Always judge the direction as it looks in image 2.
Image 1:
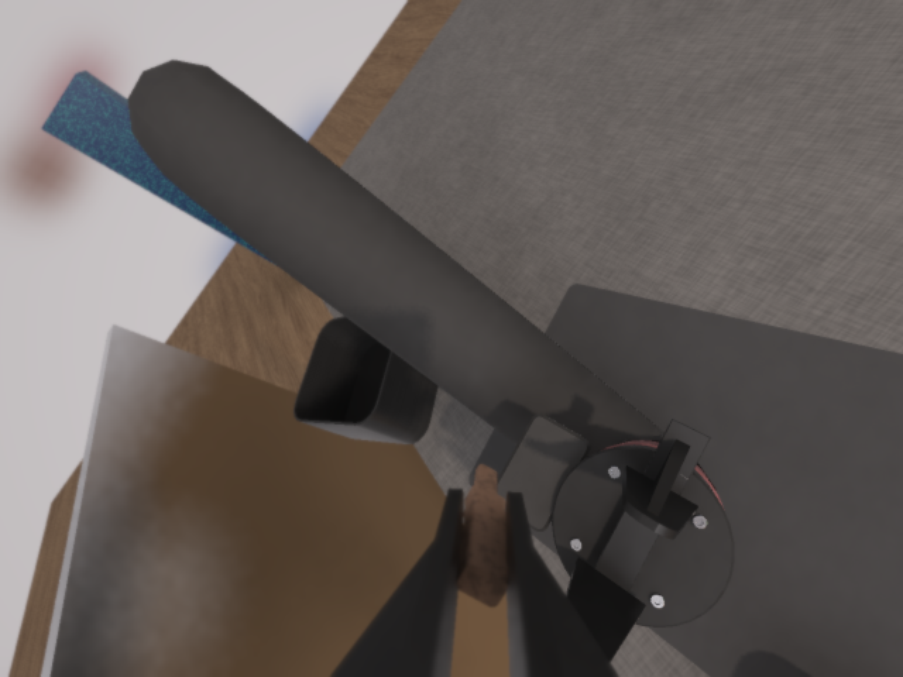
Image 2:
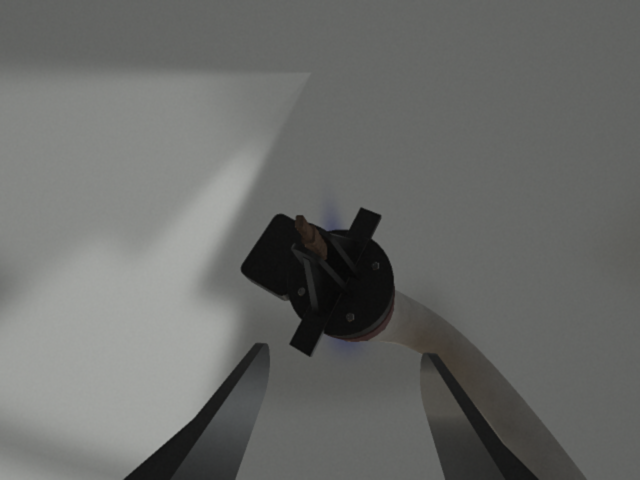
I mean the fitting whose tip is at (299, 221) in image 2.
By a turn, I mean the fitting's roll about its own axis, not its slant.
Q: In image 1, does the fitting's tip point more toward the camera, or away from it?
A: away
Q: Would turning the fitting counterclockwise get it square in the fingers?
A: no
